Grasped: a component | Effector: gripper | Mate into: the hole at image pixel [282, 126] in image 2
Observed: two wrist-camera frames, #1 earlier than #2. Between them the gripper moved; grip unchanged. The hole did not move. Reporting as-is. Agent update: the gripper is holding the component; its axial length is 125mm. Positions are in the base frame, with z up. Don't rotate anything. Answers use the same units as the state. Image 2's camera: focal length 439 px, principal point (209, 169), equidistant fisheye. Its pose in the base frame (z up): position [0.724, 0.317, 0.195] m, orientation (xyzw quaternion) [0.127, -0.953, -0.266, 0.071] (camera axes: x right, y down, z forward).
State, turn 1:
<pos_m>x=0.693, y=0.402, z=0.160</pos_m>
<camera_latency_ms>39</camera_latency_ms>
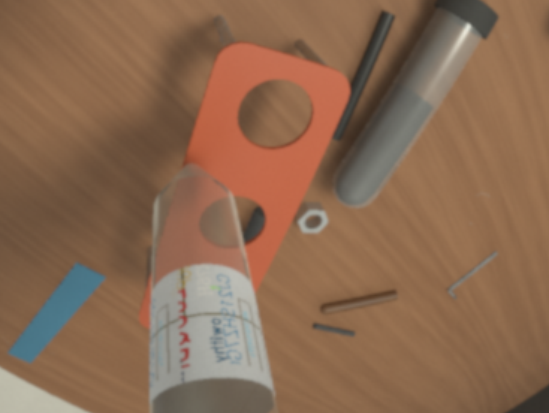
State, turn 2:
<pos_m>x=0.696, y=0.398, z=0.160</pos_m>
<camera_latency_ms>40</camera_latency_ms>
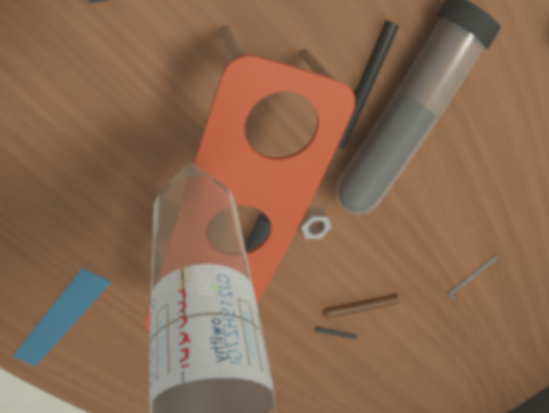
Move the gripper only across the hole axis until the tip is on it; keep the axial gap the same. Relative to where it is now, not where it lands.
x=-0.027, y=-0.025, z=0.000
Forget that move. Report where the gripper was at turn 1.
x=0.693, y=0.402, z=0.160
